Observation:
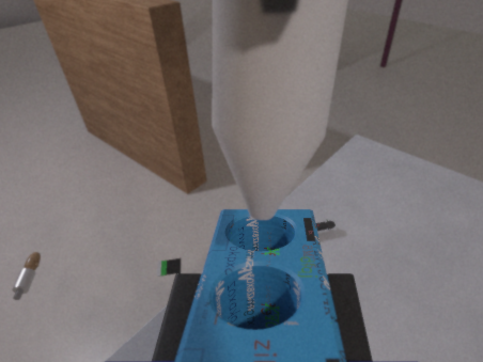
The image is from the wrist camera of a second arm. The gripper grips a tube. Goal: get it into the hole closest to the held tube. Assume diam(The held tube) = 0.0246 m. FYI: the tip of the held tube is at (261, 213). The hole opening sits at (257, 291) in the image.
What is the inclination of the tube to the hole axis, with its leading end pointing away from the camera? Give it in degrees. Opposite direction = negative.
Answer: 2
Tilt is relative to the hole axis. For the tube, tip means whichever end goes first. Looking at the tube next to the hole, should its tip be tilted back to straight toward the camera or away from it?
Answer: Its tip should be tilted back toward the camera.
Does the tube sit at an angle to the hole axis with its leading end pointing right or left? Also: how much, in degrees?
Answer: 5° left
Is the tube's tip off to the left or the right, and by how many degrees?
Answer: The left, 5°
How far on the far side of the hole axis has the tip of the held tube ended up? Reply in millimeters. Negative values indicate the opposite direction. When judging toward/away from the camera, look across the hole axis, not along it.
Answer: -2.1
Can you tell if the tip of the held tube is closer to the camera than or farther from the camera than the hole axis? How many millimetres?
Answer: 2.1 mm closer
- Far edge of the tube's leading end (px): (261, 207)
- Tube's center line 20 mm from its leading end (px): (268, 137)
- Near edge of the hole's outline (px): (257, 326)
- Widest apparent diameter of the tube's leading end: 24 px
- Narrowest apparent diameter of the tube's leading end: 13 px
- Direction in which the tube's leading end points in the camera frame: [-0.09, 0.89, 0.45]
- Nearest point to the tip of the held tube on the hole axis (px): (255, 209)
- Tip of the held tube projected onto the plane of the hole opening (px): (263, 296)
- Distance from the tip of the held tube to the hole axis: 2.7 mm
